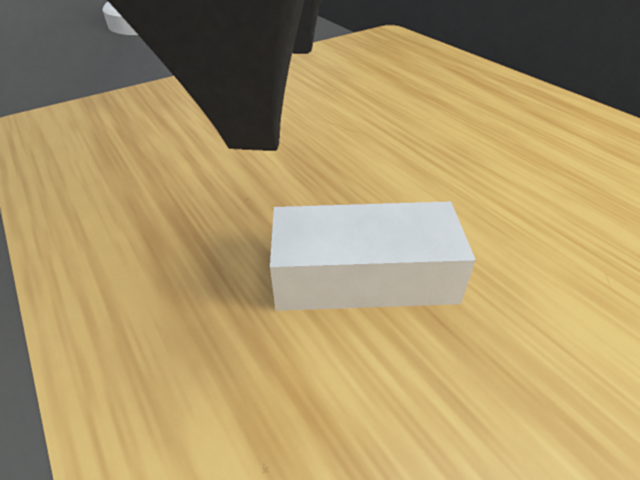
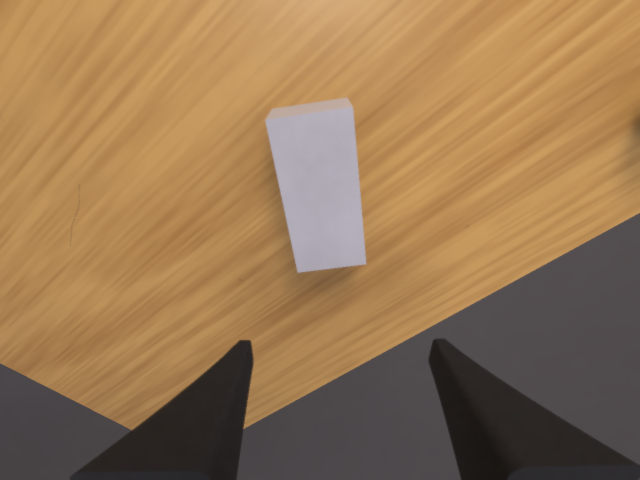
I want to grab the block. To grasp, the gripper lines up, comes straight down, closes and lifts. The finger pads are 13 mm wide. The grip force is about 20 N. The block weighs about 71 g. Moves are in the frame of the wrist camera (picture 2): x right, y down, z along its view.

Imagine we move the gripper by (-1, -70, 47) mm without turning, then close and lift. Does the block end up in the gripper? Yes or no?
Yes

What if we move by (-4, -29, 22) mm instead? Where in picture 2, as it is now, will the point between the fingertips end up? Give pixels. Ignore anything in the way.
(329, 266)

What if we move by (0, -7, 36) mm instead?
(337, 311)

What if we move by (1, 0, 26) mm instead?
(340, 331)

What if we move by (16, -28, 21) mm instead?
(375, 269)

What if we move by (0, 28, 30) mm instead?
(337, 389)

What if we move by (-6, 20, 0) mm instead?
(324, 405)

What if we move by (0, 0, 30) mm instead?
(337, 329)

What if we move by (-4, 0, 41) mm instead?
(329, 322)
